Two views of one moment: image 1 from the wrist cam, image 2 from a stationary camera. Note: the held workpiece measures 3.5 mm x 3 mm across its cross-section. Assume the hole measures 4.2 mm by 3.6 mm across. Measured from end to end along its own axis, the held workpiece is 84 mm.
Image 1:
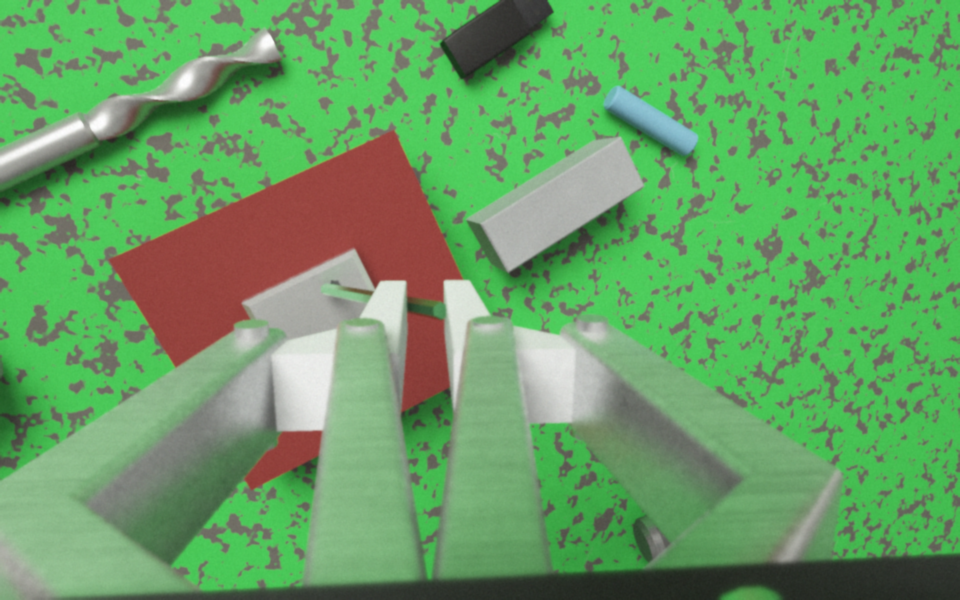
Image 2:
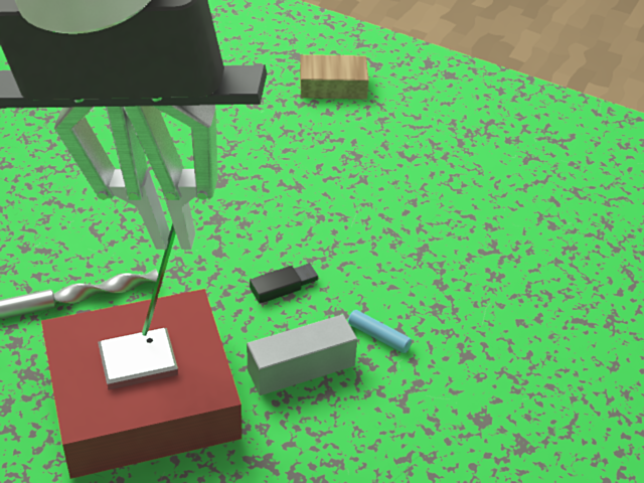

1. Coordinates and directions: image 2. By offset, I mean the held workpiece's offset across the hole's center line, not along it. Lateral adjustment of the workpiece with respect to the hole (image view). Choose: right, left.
Right
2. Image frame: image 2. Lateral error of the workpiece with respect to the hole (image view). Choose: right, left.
Left
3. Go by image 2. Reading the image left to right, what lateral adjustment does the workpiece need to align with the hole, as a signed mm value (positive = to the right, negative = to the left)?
+2.5 mm
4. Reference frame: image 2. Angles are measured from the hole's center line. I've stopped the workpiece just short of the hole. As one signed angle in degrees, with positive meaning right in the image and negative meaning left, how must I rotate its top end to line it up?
-15.0°
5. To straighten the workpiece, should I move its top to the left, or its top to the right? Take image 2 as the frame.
Top to the left
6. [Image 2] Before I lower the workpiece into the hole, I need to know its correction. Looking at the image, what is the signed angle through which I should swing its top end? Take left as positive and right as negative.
15.0°
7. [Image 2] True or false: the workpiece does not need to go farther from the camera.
True
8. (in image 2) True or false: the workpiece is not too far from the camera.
False
